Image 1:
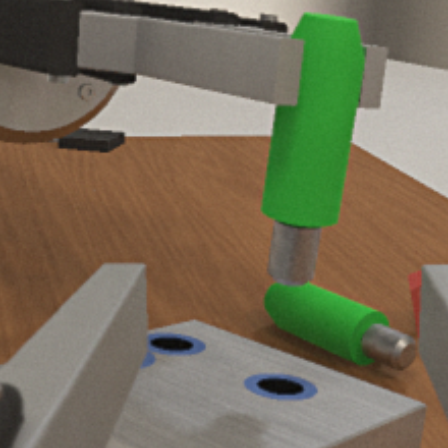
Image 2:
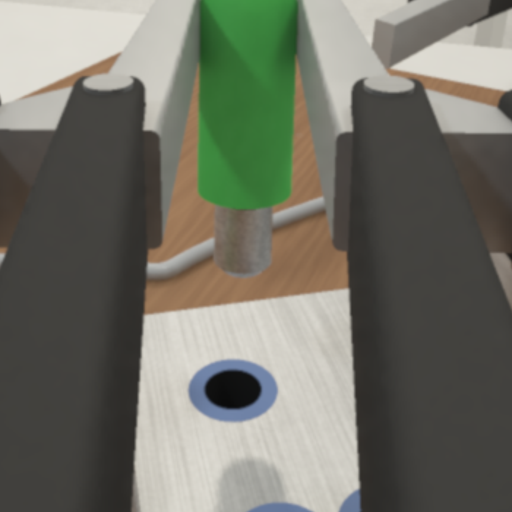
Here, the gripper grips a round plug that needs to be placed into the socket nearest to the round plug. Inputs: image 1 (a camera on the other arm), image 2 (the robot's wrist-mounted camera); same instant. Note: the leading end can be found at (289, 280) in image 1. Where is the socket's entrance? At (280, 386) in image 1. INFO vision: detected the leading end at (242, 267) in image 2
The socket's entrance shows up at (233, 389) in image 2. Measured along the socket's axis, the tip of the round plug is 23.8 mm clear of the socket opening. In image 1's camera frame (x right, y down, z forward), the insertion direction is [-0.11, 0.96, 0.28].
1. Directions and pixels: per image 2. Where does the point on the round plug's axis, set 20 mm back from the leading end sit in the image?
(245, 155)

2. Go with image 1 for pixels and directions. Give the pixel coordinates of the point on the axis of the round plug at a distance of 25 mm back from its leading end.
(307, 161)

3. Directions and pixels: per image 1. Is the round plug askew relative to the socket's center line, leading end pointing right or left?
left

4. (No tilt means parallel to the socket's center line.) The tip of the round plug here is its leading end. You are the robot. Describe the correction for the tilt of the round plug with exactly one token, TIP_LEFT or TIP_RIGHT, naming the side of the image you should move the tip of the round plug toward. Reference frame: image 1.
TIP_RIGHT

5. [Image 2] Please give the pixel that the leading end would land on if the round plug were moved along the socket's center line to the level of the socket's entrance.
(241, 386)

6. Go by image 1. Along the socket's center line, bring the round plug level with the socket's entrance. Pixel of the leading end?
(276, 388)

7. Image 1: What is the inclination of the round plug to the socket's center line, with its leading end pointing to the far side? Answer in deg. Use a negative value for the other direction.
+4

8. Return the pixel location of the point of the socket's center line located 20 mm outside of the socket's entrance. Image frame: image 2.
(233, 289)

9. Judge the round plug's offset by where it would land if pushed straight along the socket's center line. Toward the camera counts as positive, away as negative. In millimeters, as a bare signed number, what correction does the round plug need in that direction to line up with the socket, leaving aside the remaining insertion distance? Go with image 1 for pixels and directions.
-1

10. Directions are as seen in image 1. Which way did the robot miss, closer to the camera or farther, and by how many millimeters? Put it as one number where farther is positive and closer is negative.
-1 mm

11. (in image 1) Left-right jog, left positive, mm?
-1 mm

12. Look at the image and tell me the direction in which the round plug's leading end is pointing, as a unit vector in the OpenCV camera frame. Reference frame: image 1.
[-0.14, 0.93, 0.34]
